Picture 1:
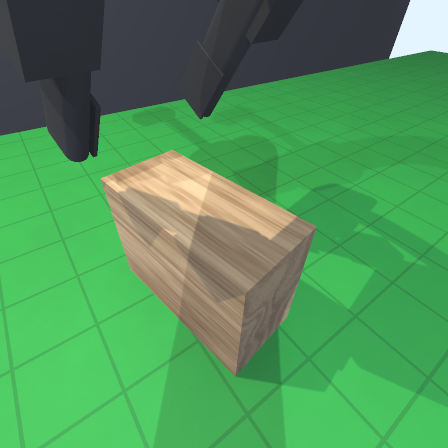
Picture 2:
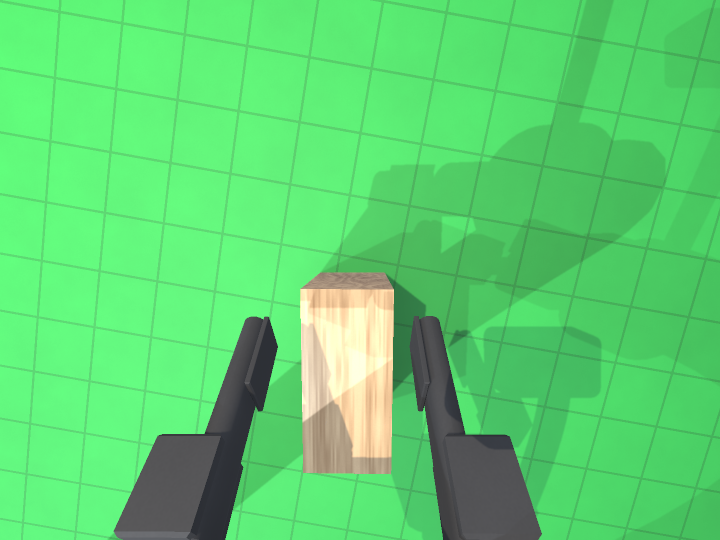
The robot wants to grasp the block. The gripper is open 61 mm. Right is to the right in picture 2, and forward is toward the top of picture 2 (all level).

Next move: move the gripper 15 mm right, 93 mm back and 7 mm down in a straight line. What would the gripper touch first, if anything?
Nothing
